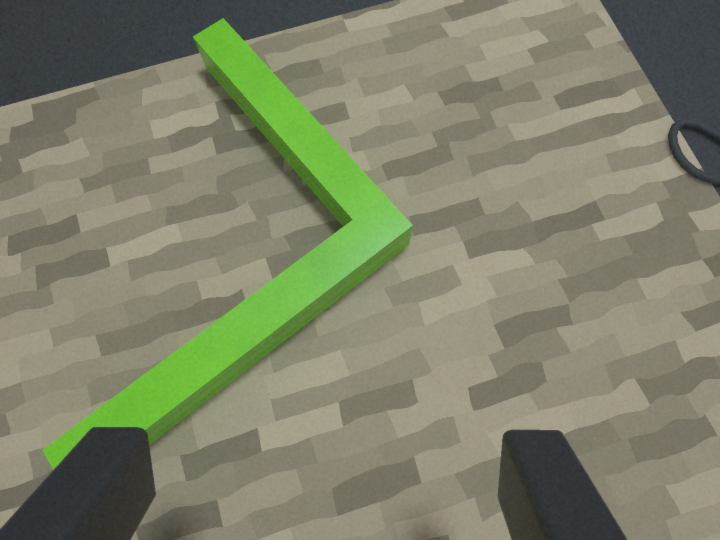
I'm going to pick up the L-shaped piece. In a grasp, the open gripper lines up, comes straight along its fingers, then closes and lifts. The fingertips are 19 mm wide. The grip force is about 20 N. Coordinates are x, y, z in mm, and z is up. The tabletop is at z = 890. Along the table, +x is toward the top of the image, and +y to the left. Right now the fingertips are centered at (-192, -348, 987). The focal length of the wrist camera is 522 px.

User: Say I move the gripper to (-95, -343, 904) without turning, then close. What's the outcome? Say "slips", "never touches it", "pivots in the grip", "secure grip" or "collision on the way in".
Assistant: secure grip

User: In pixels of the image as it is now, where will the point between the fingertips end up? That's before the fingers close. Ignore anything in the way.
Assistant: (335, 218)

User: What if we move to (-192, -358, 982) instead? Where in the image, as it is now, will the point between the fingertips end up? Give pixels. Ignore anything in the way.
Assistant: (373, 463)

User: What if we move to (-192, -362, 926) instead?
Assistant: (382, 458)

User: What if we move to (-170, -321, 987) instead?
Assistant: (213, 363)

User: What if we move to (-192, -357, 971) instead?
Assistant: (368, 462)
